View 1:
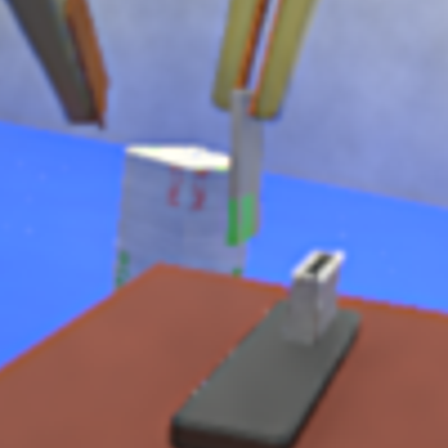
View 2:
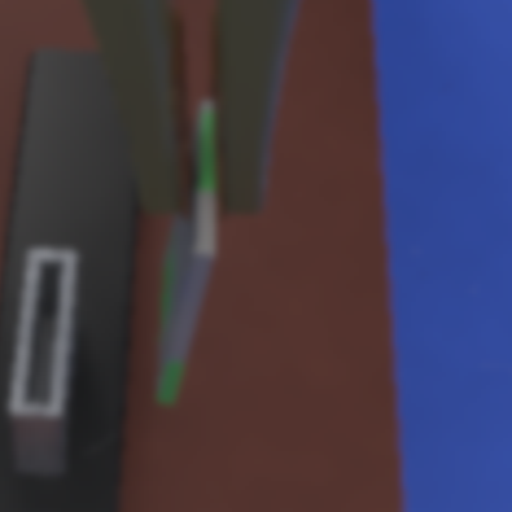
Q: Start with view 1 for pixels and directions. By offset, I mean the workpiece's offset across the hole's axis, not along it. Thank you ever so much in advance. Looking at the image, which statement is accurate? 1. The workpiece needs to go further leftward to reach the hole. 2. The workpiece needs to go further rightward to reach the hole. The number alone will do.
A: 2
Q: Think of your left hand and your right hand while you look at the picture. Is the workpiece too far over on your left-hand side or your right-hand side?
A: It's too far over on the left-hand side.
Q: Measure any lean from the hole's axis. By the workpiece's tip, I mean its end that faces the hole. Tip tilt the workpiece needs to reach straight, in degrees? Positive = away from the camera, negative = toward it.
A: +4.2°
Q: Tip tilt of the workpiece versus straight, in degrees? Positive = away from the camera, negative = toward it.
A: -4.2°
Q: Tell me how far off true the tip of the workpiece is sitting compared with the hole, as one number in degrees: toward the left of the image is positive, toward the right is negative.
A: -5.6°
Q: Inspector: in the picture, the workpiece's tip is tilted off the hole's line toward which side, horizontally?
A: Right
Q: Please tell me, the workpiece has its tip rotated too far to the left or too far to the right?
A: Too far to the right.
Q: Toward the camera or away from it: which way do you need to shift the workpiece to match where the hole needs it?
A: Toward
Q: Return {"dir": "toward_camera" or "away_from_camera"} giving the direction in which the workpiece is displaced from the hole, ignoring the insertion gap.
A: {"dir": "away_from_camera"}
